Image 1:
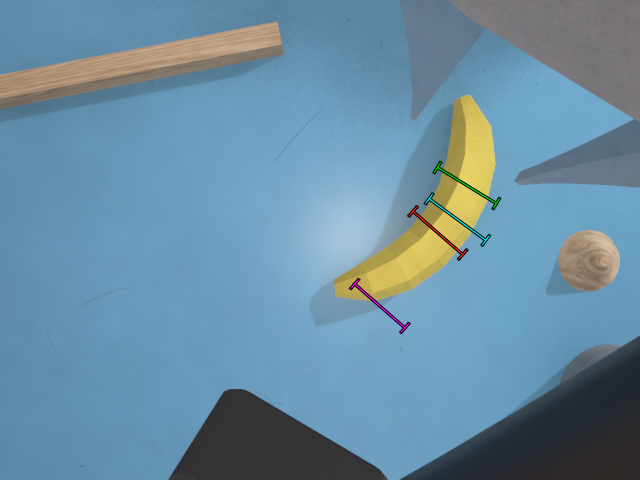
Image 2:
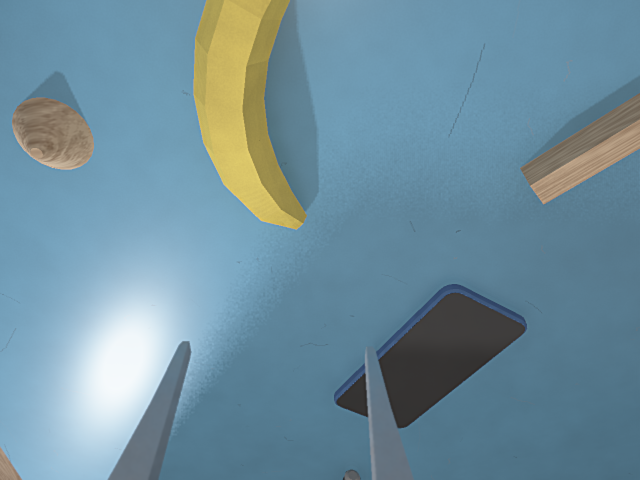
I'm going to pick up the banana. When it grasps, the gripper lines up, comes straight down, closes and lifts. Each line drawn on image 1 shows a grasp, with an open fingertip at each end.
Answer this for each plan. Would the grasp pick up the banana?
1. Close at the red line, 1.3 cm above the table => Yes
